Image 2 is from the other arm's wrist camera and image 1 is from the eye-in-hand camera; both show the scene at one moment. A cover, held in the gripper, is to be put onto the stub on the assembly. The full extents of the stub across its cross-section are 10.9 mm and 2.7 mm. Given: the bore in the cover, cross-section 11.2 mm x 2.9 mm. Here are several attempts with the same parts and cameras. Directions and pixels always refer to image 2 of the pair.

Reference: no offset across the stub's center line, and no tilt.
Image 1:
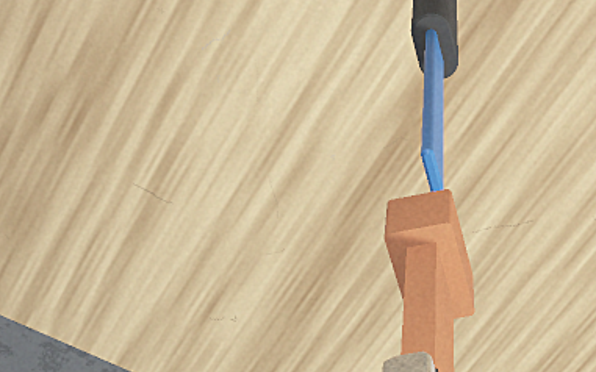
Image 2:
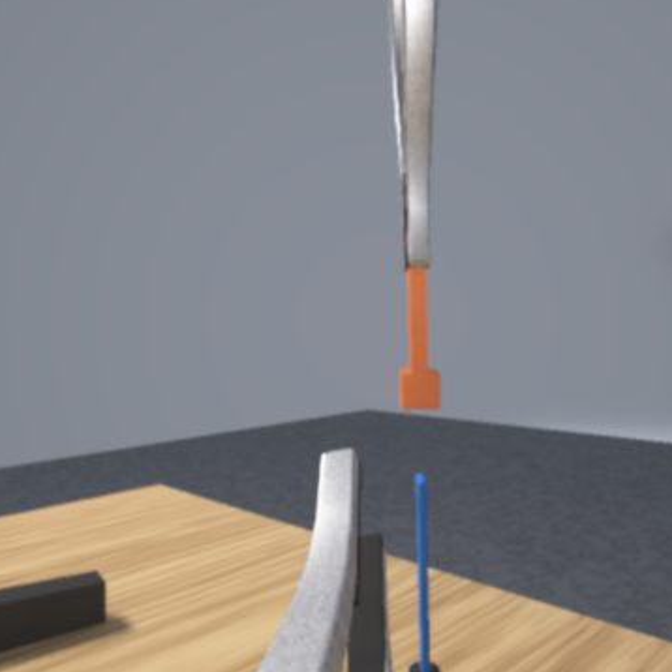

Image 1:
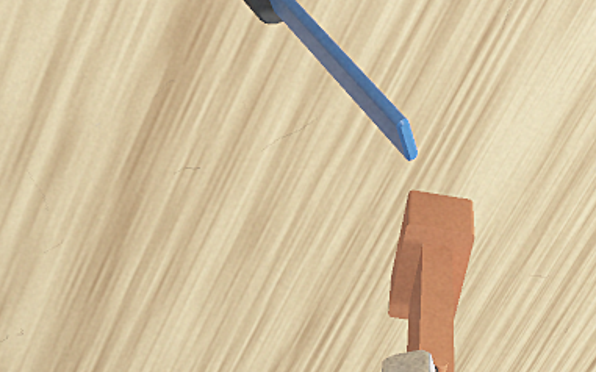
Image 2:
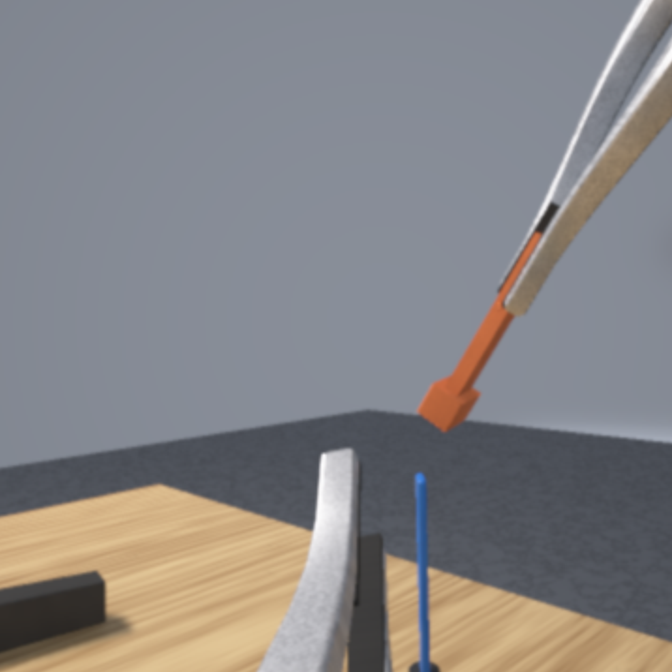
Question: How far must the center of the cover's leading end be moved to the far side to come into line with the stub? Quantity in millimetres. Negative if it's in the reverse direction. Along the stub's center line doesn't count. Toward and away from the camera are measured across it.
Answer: -6.0
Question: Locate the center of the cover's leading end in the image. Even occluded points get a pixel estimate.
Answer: (441, 415)
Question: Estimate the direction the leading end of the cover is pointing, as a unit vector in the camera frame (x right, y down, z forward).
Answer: [-0.45, 0.85, 0.29]

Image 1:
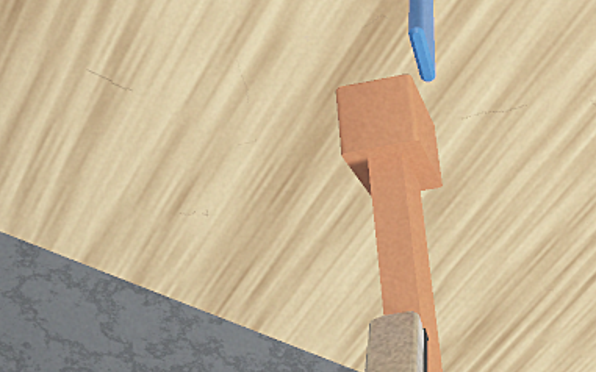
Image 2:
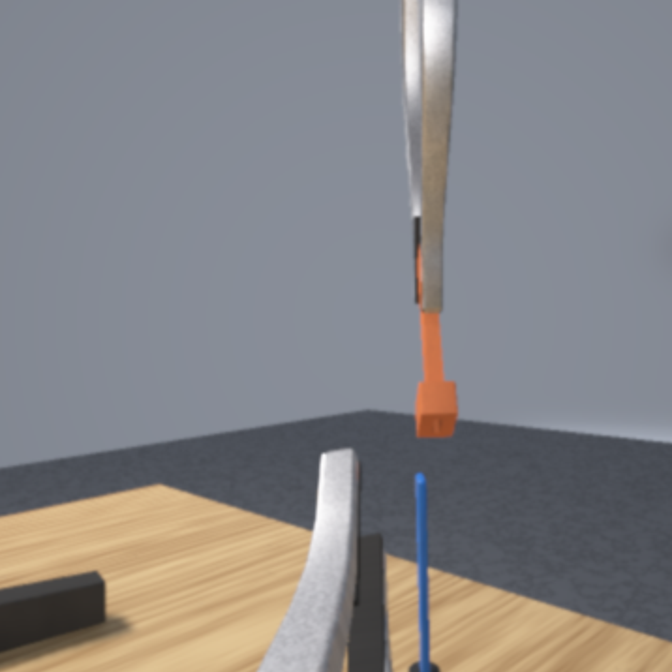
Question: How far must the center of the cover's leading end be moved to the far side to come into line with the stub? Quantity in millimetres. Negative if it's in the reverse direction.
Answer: 1.4
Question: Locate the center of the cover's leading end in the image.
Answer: (436, 426)
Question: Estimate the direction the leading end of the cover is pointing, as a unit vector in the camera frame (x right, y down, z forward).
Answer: [0.02, 0.86, -0.51]

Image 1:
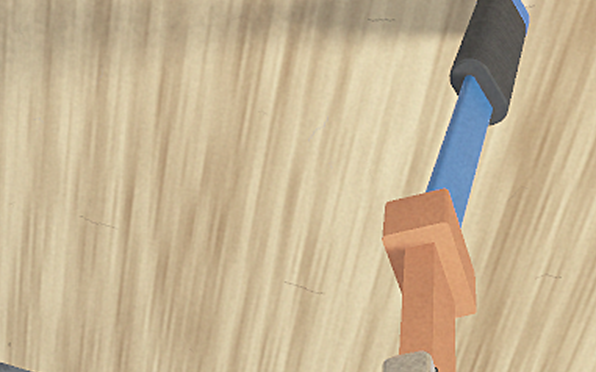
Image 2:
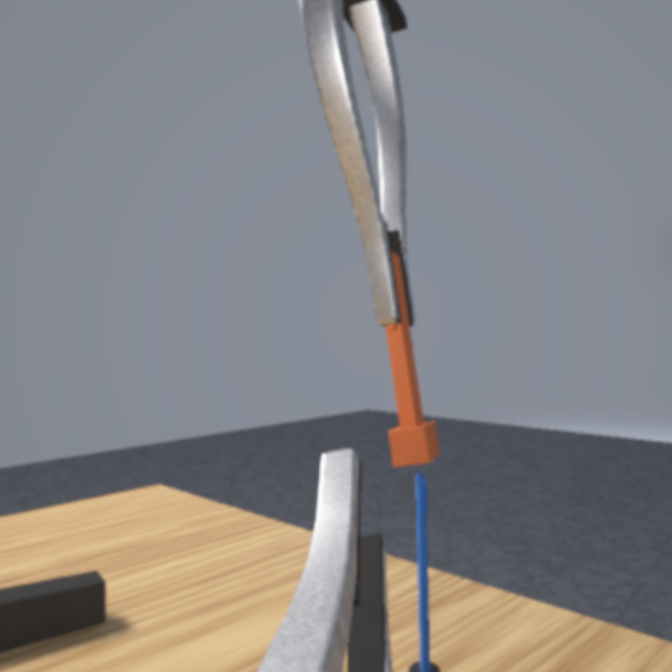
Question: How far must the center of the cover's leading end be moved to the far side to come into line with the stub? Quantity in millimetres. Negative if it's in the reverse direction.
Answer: 1.9
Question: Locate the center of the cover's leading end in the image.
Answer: (417, 460)
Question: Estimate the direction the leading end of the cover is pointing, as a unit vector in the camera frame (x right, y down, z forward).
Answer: [0.14, 0.98, -0.10]

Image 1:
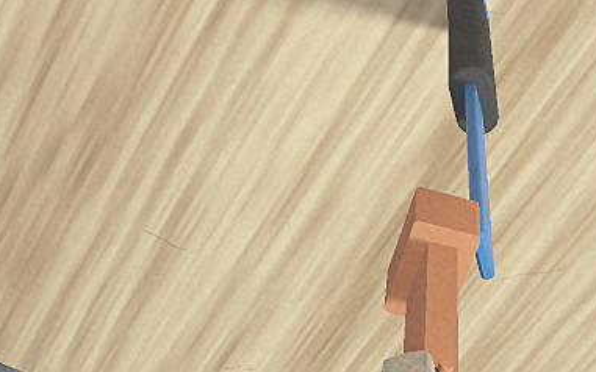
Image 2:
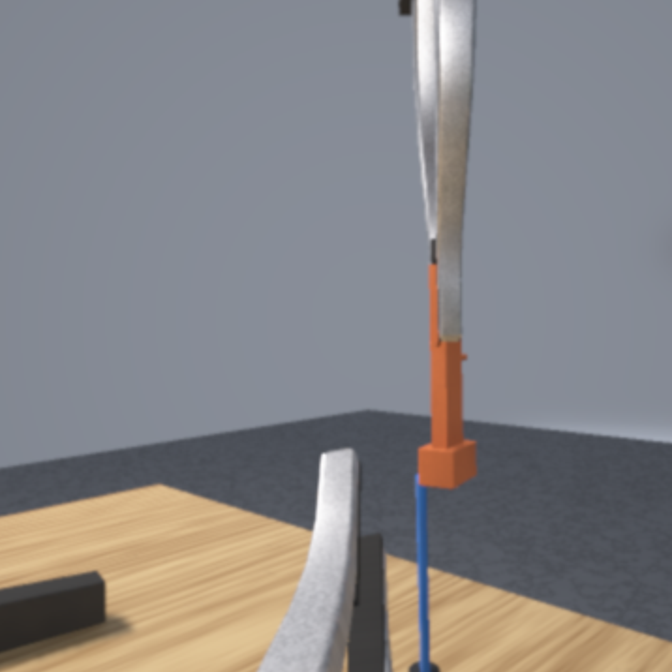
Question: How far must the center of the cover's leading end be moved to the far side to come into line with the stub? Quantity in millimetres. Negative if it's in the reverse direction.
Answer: 5.6
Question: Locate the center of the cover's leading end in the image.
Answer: (448, 480)
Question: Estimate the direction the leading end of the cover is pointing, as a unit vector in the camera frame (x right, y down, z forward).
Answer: [0.01, 1.00, -0.01]

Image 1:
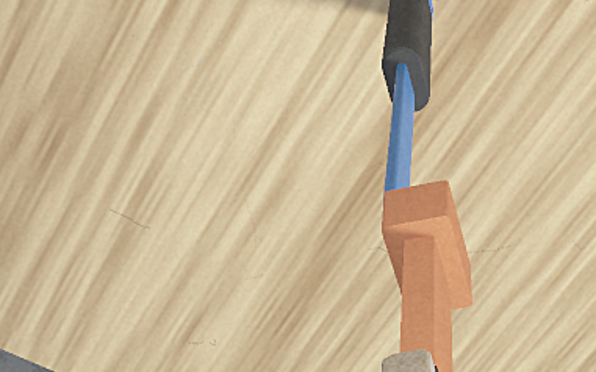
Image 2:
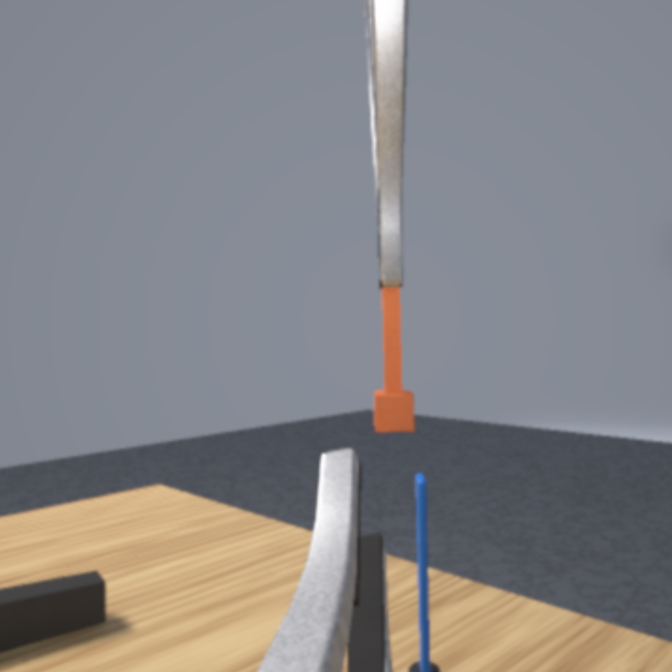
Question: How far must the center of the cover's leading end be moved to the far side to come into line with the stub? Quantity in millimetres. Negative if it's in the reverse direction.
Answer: 7.5
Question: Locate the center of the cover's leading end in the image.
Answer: (393, 428)
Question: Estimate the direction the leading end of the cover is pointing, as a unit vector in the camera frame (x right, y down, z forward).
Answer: [0.02, 1.00, -0.04]
